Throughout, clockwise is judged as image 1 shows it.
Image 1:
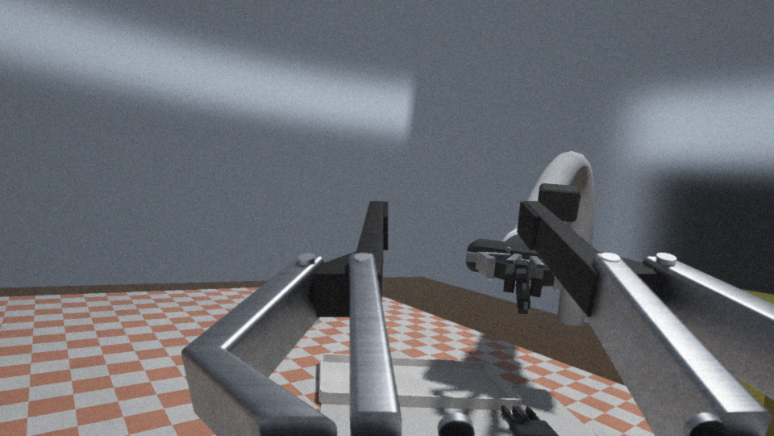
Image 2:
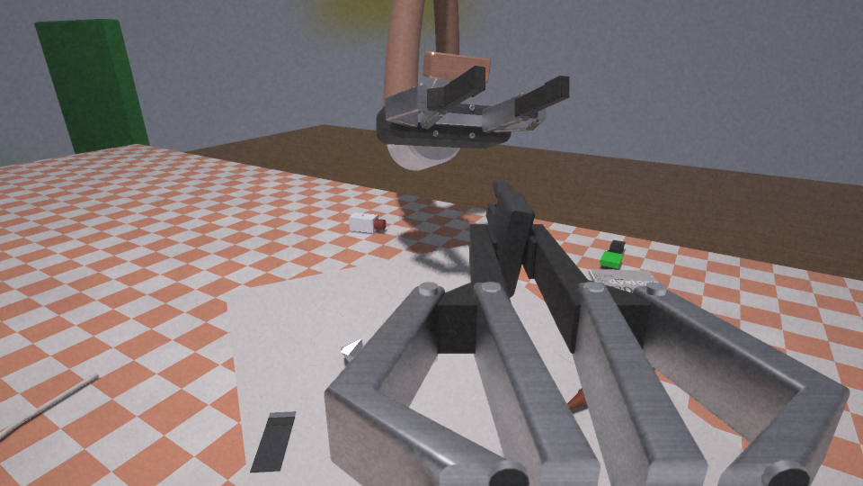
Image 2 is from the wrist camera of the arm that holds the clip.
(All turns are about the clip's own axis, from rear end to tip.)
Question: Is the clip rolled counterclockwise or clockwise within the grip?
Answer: counterclockwise
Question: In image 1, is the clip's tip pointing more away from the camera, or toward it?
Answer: toward
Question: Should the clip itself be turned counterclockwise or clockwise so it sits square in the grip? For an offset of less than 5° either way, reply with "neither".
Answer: clockwise
